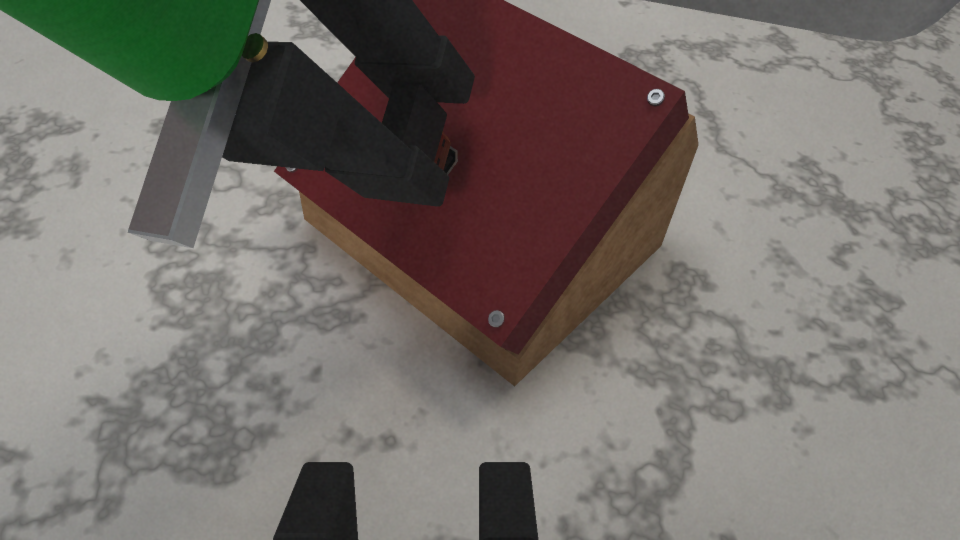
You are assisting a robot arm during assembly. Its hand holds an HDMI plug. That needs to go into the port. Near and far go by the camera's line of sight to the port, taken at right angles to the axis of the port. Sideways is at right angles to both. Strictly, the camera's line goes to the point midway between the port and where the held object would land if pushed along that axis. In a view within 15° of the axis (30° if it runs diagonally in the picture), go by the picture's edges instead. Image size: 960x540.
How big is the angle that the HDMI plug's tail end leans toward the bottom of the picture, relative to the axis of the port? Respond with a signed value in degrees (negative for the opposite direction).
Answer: -0.5

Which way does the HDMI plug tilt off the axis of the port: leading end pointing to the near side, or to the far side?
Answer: Near side

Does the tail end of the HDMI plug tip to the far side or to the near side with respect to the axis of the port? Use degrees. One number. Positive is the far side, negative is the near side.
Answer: 4.8

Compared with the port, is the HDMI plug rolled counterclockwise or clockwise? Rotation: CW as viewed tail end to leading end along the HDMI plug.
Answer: Counterclockwise

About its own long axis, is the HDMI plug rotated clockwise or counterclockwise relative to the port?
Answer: Counterclockwise

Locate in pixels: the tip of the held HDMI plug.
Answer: (440, 158)

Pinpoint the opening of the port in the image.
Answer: (440, 170)

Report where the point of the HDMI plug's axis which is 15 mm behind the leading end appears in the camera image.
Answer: (417, 135)

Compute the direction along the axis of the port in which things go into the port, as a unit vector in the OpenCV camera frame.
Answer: [0.34, 0.23, 0.91]

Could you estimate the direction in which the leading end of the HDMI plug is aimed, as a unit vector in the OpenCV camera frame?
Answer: [0.38, 0.29, 0.88]

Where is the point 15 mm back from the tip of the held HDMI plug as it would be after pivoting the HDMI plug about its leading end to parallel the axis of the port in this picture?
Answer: (419, 137)

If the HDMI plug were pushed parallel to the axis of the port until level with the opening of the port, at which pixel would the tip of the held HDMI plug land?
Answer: (443, 161)
